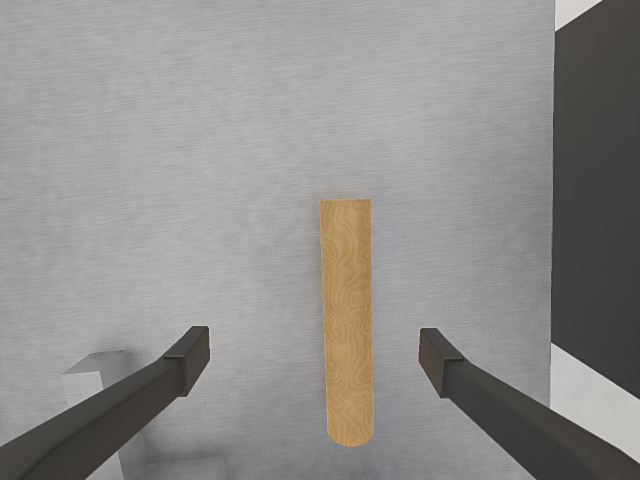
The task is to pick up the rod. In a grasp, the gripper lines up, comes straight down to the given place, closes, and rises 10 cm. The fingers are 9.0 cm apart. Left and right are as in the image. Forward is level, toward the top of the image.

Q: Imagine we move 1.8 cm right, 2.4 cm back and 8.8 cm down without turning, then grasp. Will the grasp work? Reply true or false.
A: true
